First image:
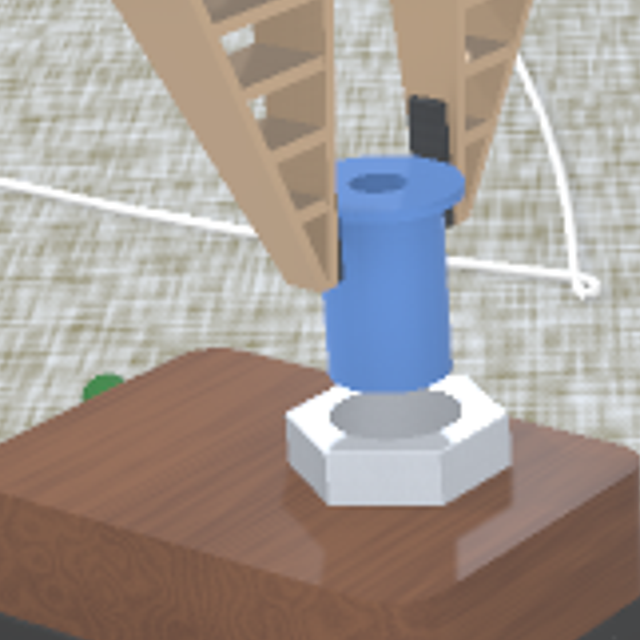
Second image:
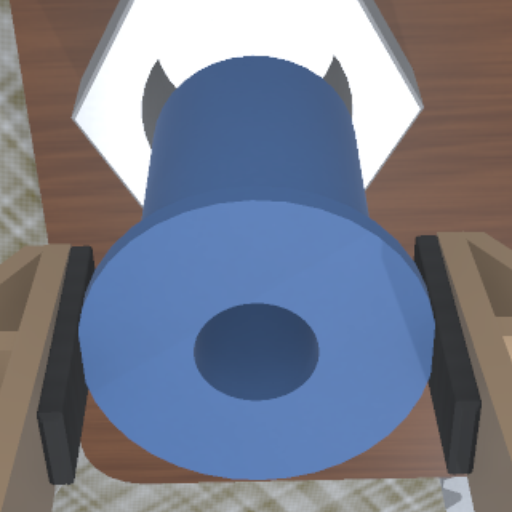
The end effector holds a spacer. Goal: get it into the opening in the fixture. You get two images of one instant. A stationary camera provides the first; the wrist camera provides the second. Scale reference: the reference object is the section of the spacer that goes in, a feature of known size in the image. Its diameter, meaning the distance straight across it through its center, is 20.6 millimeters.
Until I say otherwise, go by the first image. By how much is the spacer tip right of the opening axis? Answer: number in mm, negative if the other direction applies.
-0.4

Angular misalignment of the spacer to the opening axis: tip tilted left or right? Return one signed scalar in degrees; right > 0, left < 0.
0

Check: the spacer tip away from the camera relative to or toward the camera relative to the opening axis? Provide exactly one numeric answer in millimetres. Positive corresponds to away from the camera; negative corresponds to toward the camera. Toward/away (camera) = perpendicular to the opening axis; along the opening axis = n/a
-0.5

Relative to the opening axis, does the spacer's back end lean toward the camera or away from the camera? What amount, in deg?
0 degrees
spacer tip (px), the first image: [390, 369]
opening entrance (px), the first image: [396, 412]
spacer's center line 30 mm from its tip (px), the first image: [379, 198]
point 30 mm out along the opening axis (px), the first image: [383, 244]
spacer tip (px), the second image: [254, 150]
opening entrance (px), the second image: [247, 114]
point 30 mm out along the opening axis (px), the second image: [249, 276]
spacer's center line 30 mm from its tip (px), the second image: [256, 332]
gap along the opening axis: 8.0 mm
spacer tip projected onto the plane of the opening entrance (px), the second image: [253, 114]
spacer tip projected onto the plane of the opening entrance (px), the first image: [393, 413]

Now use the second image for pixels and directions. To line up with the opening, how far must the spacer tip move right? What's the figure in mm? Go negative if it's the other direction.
-0.7

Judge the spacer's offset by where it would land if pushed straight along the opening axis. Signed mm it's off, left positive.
-0.7 mm
